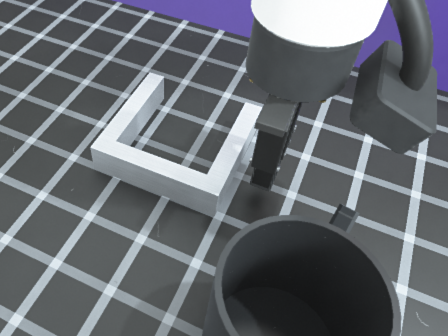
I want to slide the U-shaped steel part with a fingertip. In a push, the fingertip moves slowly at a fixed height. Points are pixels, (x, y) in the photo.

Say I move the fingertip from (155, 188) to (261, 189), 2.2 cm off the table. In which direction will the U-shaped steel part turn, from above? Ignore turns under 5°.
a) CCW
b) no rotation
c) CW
a

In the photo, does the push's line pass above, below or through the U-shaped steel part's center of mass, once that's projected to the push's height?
Below it

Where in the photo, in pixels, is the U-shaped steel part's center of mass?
(173, 147)
